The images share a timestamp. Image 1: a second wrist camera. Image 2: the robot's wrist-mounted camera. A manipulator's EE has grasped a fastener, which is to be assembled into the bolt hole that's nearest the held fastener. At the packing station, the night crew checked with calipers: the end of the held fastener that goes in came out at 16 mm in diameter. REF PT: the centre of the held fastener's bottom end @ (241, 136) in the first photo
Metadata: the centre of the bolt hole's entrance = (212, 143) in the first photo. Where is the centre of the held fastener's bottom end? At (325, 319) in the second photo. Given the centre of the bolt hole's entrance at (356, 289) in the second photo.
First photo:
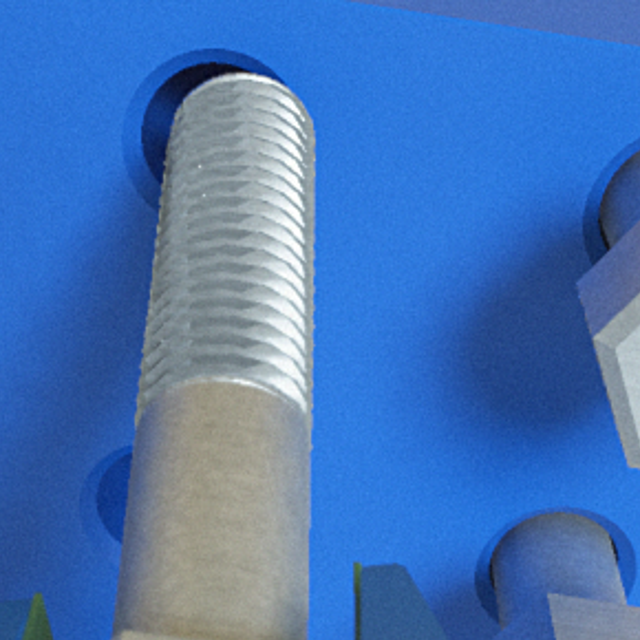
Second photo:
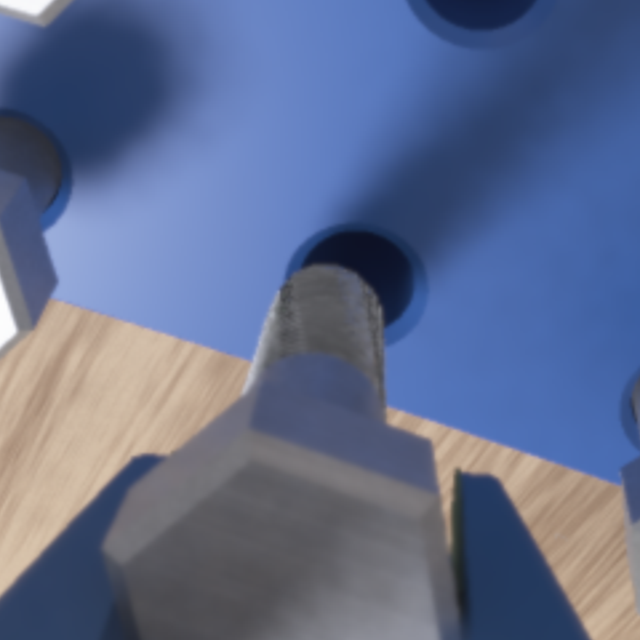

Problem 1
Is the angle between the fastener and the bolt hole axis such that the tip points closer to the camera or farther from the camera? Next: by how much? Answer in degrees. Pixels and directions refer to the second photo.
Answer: farther, 14°
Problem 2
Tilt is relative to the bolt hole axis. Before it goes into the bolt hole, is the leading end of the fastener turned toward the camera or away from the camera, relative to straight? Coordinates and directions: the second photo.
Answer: away
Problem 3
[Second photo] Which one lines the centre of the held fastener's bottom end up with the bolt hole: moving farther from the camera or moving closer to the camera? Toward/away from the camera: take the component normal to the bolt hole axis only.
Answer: closer
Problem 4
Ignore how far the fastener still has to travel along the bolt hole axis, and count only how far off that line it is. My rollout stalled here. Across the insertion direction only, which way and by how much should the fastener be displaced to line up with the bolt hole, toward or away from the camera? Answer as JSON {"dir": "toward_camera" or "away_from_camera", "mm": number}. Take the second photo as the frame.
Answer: {"dir": "toward_camera", "mm": 2}
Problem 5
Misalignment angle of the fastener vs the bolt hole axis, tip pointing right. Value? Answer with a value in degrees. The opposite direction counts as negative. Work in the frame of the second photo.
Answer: 0
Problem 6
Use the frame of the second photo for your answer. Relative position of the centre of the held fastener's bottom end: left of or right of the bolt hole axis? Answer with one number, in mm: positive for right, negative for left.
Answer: -4
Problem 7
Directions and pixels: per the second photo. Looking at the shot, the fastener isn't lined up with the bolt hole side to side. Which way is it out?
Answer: Left
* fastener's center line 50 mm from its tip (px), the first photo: (221, 458)
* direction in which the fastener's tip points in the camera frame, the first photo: [0.08, -0.77, 0.63]
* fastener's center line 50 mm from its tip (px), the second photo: (311, 429)
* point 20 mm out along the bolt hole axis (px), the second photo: (349, 357)
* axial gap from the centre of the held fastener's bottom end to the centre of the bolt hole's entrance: 6 mm
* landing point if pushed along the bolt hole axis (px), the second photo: (328, 300)
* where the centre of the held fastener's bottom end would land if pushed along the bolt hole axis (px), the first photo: (244, 119)
